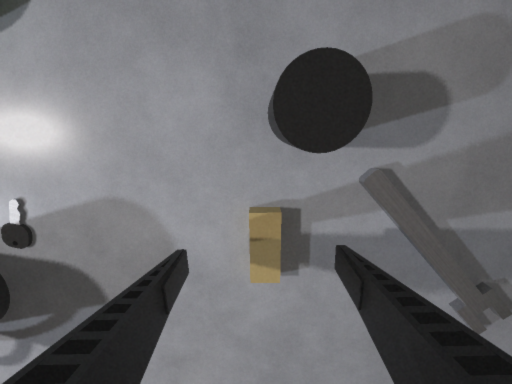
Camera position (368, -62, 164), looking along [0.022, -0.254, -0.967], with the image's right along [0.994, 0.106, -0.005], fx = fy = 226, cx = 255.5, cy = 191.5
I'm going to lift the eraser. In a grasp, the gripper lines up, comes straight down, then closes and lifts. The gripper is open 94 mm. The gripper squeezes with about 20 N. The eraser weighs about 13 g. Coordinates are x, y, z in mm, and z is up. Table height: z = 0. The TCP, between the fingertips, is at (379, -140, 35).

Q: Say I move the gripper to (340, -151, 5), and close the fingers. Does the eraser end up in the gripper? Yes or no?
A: No

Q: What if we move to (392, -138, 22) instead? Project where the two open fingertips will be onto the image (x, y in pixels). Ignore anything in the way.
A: (213, 250) and (348, 246)

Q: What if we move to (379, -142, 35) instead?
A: (188, 263) and (334, 259)
